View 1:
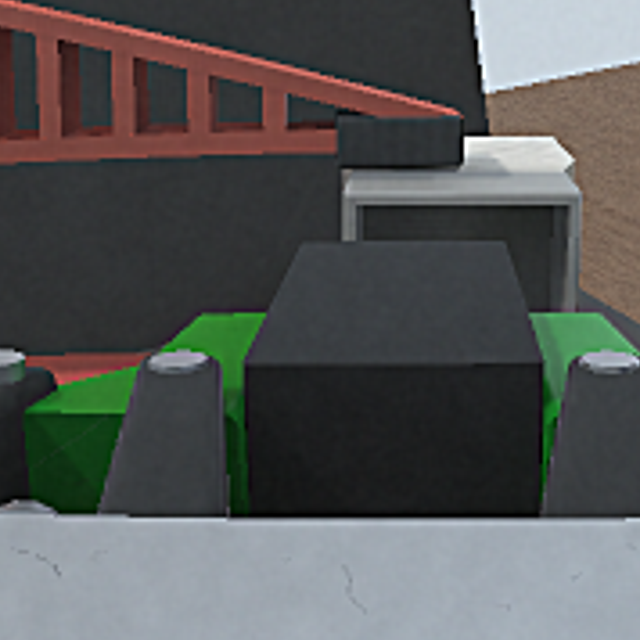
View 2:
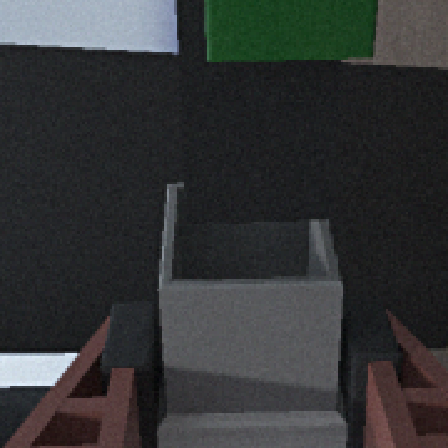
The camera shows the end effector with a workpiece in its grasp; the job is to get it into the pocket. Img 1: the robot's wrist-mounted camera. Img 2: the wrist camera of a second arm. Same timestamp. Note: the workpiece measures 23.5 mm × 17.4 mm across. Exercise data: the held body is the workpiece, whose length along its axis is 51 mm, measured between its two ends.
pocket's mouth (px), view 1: (462, 285)
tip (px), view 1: (404, 313)
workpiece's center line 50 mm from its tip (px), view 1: (394, 462)
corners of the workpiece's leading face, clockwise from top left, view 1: (302, 241), (504, 240), (503, 382), (307, 384)
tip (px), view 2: (255, 178)
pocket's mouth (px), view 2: (247, 227)
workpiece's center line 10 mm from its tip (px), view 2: (255, 104)
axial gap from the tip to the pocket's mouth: 11.2 mm
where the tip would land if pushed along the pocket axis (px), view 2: (255, 253)
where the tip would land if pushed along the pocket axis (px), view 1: (406, 292)
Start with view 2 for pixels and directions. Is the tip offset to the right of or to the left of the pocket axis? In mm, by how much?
right, 1.2 mm
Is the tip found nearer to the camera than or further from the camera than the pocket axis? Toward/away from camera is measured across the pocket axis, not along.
nearer
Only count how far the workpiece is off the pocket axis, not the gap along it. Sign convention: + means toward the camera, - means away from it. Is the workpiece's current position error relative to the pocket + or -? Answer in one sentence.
The error is +.
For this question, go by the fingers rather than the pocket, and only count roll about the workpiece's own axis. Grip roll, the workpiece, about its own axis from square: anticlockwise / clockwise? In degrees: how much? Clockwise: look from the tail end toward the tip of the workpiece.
0°
